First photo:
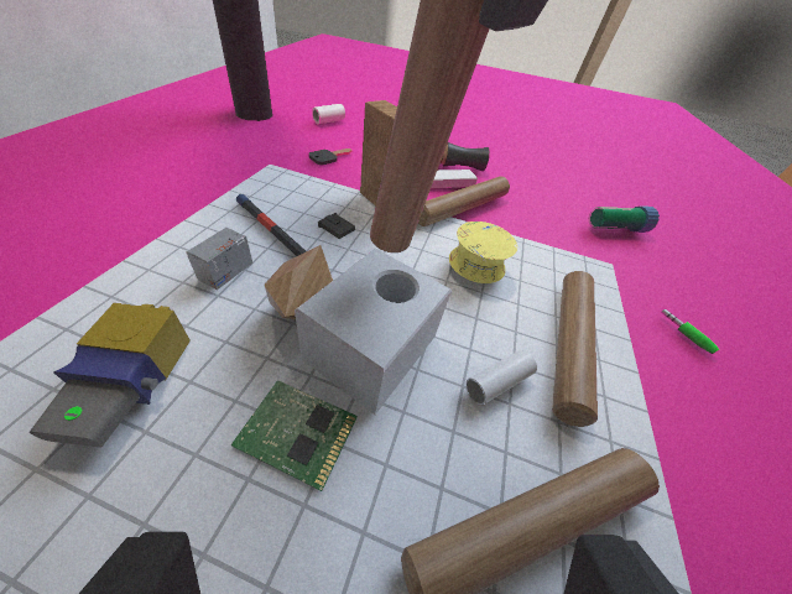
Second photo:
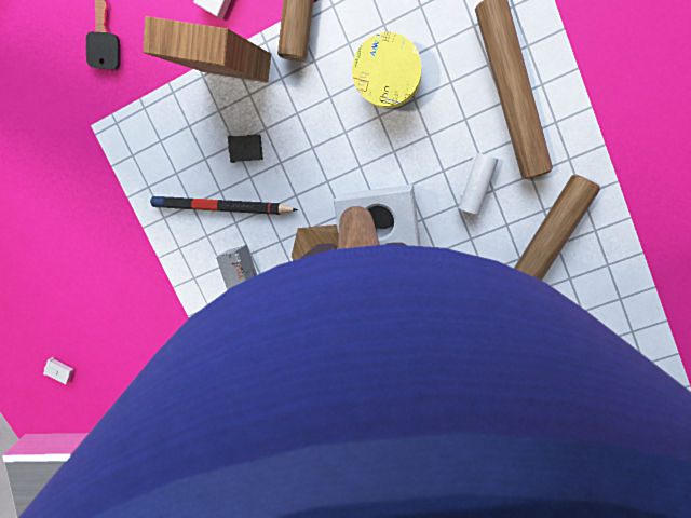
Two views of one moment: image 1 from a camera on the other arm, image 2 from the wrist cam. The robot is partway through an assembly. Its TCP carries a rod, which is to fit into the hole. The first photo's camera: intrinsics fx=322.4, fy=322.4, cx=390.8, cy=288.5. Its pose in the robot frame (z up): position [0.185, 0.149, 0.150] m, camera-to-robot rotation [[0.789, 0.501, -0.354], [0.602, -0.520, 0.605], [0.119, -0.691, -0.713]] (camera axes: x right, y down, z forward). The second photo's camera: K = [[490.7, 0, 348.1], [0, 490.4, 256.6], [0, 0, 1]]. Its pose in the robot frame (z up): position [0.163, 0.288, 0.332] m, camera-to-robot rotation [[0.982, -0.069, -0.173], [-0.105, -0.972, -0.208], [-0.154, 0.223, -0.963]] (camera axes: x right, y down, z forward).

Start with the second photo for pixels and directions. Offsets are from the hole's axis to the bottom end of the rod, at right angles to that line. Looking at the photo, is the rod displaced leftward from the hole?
Yes
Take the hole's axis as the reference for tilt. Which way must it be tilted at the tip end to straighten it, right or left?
right
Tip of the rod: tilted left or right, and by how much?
Left by 9°
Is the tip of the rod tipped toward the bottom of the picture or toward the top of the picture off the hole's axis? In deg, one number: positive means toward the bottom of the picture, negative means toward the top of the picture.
-2
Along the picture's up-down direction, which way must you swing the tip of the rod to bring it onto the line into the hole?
Downward
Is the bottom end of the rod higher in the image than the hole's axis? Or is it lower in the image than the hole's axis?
higher
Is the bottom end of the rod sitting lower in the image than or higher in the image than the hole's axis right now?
higher
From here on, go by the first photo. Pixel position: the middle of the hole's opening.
(396, 285)
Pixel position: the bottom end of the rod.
(389, 239)
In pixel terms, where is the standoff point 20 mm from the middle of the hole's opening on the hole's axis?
(402, 253)
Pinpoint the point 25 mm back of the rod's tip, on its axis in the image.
(402, 195)
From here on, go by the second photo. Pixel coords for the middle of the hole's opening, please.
(377, 222)
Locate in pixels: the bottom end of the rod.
(356, 222)
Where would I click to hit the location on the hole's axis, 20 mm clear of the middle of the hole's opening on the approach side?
(374, 227)
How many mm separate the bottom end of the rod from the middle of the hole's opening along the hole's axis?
20 mm
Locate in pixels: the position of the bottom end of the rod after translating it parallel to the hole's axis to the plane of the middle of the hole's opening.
(360, 217)
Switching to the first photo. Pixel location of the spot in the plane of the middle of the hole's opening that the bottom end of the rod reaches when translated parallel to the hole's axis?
(385, 271)
